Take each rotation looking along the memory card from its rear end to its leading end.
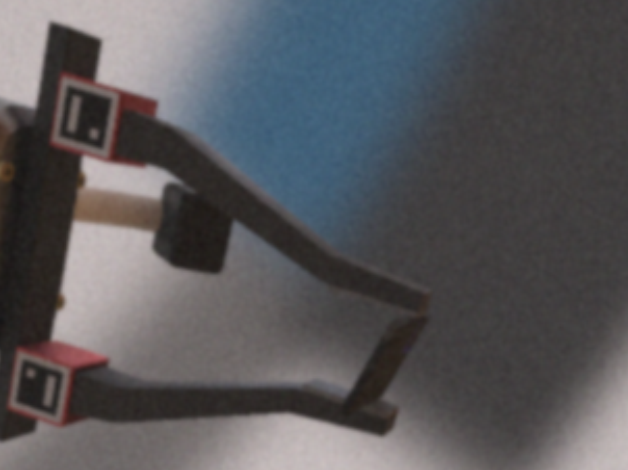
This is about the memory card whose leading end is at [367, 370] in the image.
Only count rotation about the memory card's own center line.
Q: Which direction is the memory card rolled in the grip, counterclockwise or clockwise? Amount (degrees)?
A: 15.0° counterclockwise
